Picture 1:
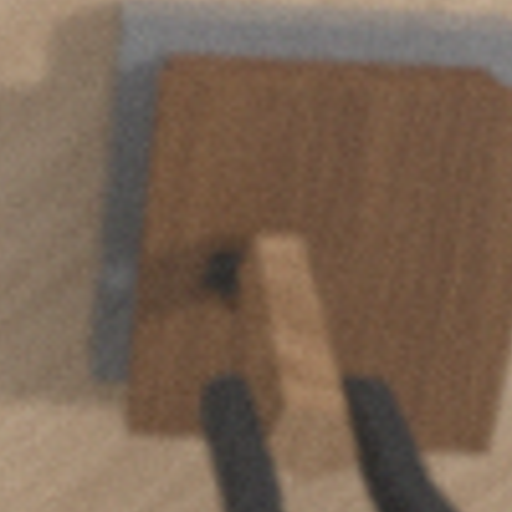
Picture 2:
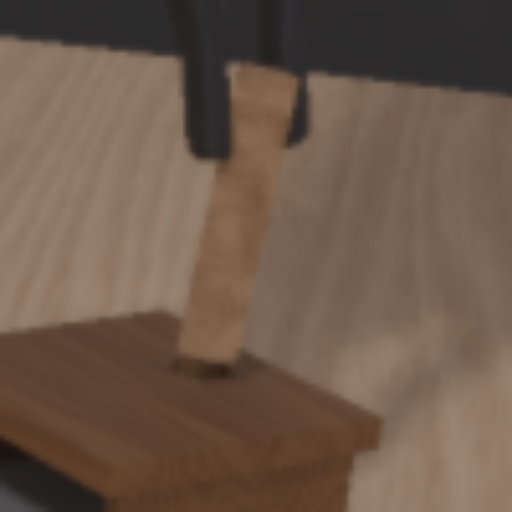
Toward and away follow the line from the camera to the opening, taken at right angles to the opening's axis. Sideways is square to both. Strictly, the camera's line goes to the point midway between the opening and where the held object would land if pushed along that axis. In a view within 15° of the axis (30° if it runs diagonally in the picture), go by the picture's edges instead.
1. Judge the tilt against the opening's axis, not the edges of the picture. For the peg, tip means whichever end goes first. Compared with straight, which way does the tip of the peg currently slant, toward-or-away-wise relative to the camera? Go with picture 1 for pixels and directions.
Away from the camera
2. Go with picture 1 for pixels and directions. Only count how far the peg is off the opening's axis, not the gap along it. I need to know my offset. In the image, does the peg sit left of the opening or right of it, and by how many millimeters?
Right of it, 6.7 mm
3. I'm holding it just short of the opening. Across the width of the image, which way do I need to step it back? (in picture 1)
To the left.
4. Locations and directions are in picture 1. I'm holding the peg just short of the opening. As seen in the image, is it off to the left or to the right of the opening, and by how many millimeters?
To the right, 6.7 mm
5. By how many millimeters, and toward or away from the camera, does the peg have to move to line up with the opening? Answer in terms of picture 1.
3.1 mm away from the camera.
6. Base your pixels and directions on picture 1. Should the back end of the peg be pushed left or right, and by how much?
Right, 6°
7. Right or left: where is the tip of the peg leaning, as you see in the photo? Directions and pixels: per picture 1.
right
